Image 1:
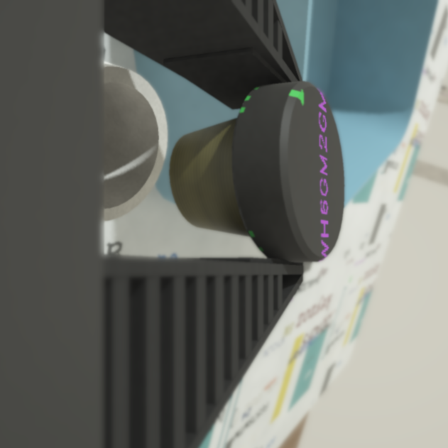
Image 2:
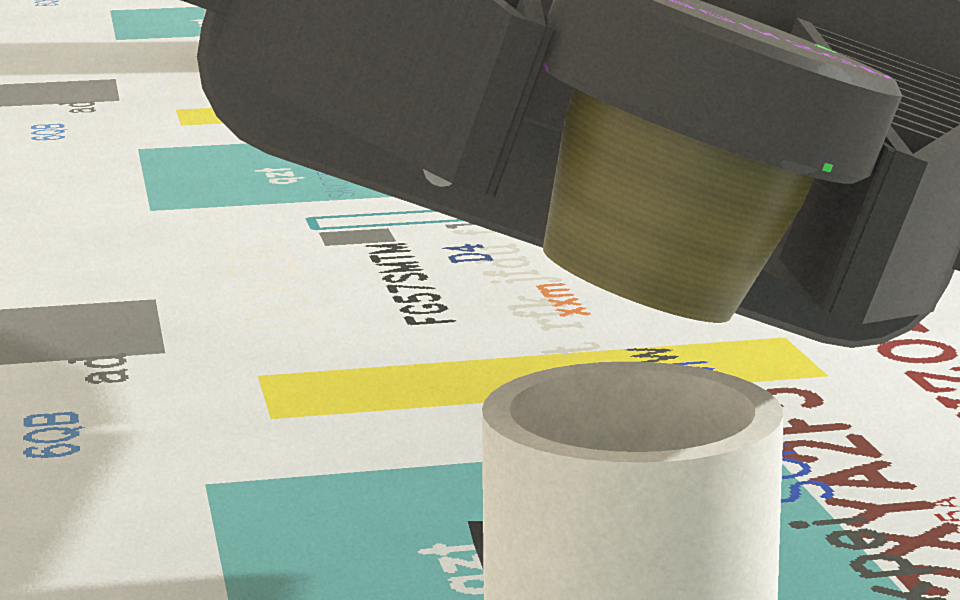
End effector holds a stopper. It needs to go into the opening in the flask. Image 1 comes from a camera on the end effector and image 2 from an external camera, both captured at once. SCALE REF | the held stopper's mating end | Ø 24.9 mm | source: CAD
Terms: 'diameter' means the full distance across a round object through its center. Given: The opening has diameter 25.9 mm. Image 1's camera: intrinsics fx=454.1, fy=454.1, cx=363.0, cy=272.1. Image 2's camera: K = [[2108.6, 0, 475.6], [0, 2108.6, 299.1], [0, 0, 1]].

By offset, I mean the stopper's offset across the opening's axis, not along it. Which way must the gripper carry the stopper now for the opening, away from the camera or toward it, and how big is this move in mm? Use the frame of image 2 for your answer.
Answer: Away from the camera, 7 mm.
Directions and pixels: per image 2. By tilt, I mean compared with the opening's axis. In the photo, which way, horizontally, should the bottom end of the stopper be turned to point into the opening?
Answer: Right
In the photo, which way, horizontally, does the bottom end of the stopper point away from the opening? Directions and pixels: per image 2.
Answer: Left
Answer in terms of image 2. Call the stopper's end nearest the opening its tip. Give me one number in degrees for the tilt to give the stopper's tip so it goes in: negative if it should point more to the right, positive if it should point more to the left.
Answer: -20°
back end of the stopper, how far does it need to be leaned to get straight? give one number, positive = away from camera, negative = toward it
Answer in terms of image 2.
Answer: -5°
